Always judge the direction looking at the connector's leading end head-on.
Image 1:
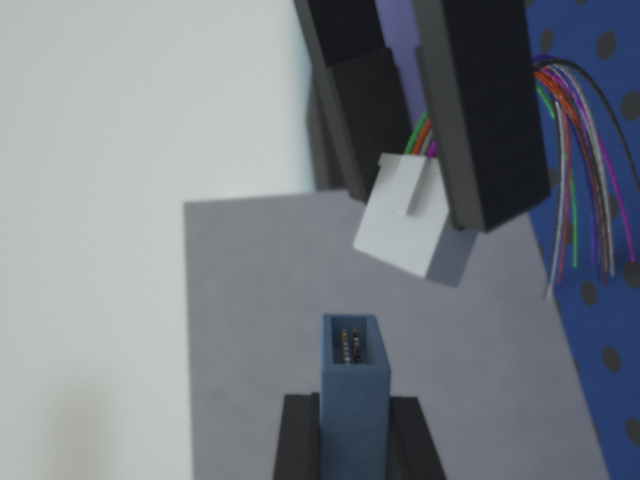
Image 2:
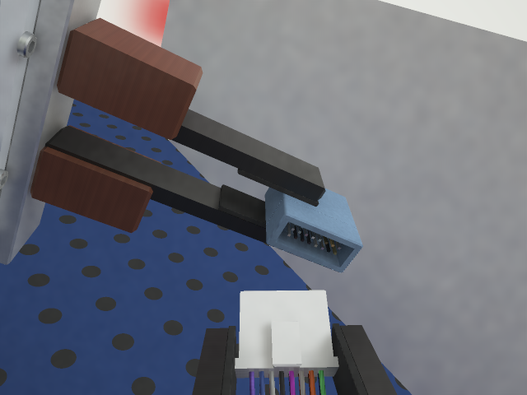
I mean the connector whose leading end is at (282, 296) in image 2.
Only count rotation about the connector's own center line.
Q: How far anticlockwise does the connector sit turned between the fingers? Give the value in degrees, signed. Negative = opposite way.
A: 0
